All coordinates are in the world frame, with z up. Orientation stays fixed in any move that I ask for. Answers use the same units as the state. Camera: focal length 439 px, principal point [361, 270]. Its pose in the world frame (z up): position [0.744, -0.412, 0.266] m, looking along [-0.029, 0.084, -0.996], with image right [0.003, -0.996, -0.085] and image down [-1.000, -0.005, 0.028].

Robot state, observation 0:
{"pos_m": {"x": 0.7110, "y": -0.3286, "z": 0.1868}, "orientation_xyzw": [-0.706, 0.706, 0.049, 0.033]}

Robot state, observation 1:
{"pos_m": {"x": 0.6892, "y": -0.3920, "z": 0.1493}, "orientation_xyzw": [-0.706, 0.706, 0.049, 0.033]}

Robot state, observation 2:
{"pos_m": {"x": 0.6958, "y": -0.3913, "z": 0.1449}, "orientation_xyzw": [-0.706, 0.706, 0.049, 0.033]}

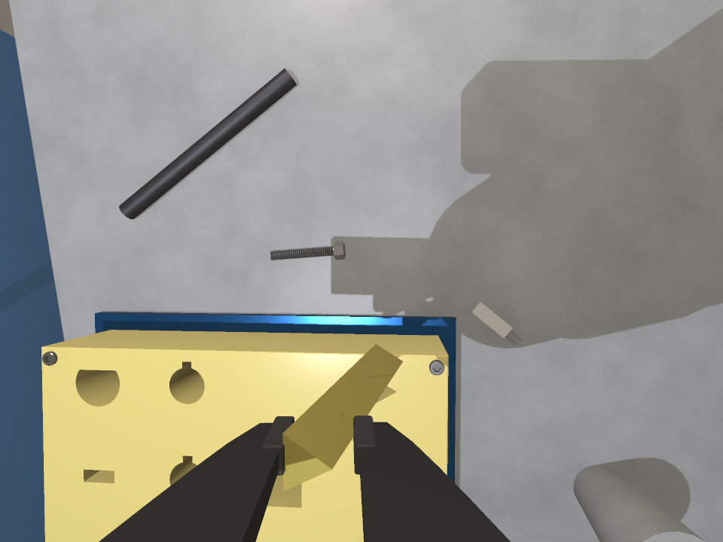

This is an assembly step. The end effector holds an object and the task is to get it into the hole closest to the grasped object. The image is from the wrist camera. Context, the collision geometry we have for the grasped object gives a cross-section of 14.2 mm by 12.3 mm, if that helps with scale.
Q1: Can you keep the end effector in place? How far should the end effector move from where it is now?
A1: {"x": 0.0000, "y": 0.0000, "z": 0.0000}
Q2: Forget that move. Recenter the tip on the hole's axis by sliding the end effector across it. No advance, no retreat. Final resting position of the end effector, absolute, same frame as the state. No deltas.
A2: {"x": 0.6781, "y": -0.3866, "z": 0.1449}
